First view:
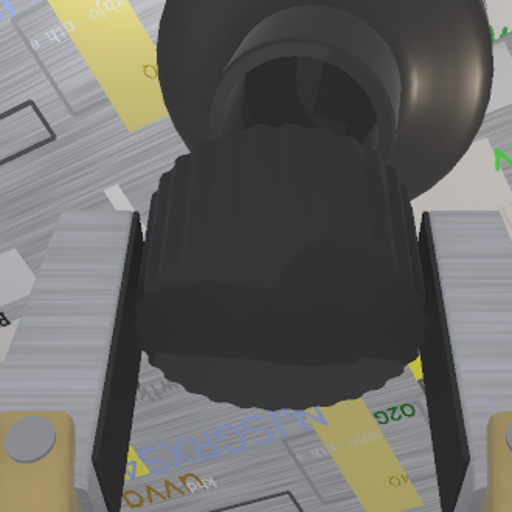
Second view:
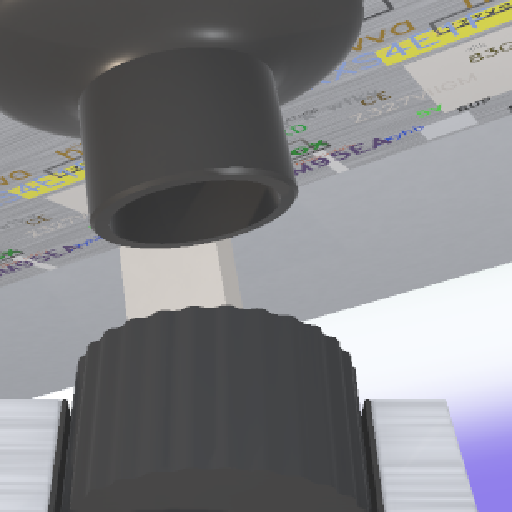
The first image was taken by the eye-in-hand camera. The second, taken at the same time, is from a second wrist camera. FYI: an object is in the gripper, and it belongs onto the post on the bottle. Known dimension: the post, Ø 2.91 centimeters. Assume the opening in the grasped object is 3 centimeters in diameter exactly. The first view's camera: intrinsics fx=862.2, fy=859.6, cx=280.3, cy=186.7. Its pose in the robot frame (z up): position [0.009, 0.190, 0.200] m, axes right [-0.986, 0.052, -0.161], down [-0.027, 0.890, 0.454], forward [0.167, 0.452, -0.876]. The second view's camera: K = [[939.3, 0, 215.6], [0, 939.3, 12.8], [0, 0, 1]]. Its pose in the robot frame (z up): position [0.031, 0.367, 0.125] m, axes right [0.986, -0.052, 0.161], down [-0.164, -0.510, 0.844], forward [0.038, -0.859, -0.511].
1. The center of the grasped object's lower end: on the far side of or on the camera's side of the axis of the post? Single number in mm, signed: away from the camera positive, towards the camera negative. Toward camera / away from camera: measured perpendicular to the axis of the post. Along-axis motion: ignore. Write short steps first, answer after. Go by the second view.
The second view: leading end at [215, 379], post at [195, 214]
The first view: leading end at [281, 223], post at [299, 131]
Let g be the gap along the axis, d the offset away from the second view's camera, and s the offset to the right in the second view
s ≈ -0.7 mm
In the second view it looks 20.0 mm out along the axis: 0.95 g + 0.33 d = 20.0
In the first view it looks 12.1 mm out along the axis: 0.42 g - 0.86 d + 0.3 s = 12.1
Solving: g = 22.3 mm, d = -3.4 mm
So: -3.4
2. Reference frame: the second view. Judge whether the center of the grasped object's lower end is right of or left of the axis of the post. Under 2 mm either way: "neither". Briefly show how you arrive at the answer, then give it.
Leading end at [215, 379], post at [195, 214]
Gap along the axis ≈ 22.4 mm
Pushed straight on, it lands at [189, 206]
Its miss has a component of 5.3 px left
Scale that way ≈ 7.35 px/mm
Offset = 5.3 / 7.35 = 0.7 mm
So: neither
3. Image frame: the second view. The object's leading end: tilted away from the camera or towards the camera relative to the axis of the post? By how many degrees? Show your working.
If it were straight, the object would be seen about 80° from end-on
It's seen about 63° from end-on
Its back end leans 80 - 63 = 17° towards the camera, so its leading end points away from the camera
So: 17° away
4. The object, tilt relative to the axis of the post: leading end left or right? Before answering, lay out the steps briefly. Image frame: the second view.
Leading end at [215, 379]
10 mm back along its center line: [215, 463]
If it were straight, that would be at [229, 469]
The difference has a component of 12.5 px left
At about 8.66 px/mm, that's 12.5 / 8.66 = 1.4 mm
Its back end leans asin(1.4 / 10) = 8° that way, so its leading end points right
So: Right
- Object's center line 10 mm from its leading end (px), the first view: [281, 283]
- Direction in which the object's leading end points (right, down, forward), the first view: [0.00, -0.70, 0.71]
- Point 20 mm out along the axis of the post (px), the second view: [219, 364]
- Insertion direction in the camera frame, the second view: [-0.16, -0.84, 0.51]
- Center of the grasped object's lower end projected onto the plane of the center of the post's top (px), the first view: [304, 151]
